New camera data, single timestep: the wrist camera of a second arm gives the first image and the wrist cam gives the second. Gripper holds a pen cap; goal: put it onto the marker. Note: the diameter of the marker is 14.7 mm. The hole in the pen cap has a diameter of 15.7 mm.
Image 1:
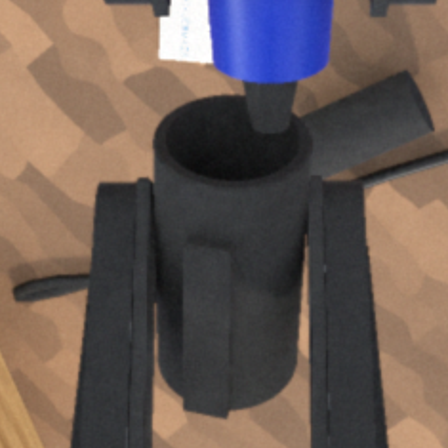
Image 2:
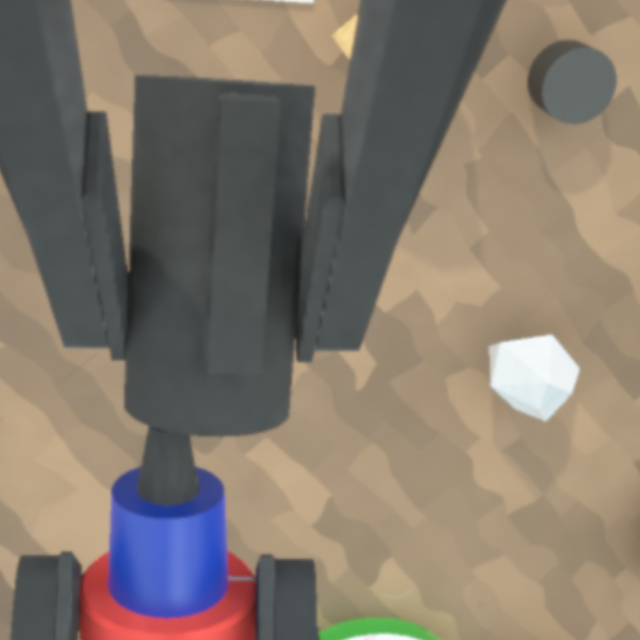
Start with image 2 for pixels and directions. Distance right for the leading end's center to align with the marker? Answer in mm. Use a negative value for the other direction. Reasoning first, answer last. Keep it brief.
Leading end at x=206, y=410, marker at x=168, y=423
Gap along the axis ≈ 1.8 mm
Pushed straight on, it lands at x=206, y=424
Its miss has a component of 38.3 px right
Scale that way ≈ 8.83 px/mm
Offset = 38.3 / 8.83 = 4.3 mm
Answer: -4.3
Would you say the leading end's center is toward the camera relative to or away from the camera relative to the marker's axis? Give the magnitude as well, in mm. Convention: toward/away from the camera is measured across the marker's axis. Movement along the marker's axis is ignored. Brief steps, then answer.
Image 2: leading end at x=206, y=410, marker at x=168, y=423
Image 1: leading end at x=233, y=138, marker at x=270, y=124
Let g be the gap along the axis, d the offset away from image 2's camera, and s the offset to the right in image 2
s ≈ 4.3 mm
In image 2 it looks 1.5 mm out along the axis: 0.9 g + 0.44 d - 0.01 s = 1.5
In image 1 it looks 1.6 mm out along the axis: 0.88 g - 0.47 d - 0.01 s = 1.6
Solving: g = 1.8 mm, d = -0.1 mm
Answer: 0.1 mm toward
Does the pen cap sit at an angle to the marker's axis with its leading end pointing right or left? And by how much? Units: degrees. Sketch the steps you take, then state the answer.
Leading end at x=206, y=410
30 mm back along its center line: x=222, y=137
If it were straight, that would be at x=211, y=142
The difference has a component of 11.8 px right
At about 9.72 px/mm, that's 11.8 / 9.72 = 1.2 mm
Its tail end leans asin(1.2 / 30) = 2° that way, so its leading end points left
Answer: 2 deg left
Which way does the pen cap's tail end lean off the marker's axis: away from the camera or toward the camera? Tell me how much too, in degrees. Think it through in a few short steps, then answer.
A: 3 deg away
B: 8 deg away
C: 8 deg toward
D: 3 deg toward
If it were straight, the pen cap would be seen about 64° from end-on
It's seen about 72° from end-on
Its tail end leans 72 - 64 = 8° away from the camera, so its leading end points toward the camera
Answer: B
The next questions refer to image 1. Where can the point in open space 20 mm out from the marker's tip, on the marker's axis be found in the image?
x=270, y=267
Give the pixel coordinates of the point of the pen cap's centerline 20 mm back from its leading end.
x=229, y=266
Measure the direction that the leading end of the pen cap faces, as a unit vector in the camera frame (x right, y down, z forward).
[0.04, -0.85, -0.52]
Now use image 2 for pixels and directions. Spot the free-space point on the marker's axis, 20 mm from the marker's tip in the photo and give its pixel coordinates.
x=168, y=253
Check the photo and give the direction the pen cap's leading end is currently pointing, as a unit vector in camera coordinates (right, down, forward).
[-0.06, 0.95, 0.29]
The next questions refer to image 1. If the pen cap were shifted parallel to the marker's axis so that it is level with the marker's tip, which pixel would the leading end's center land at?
x=232, y=124
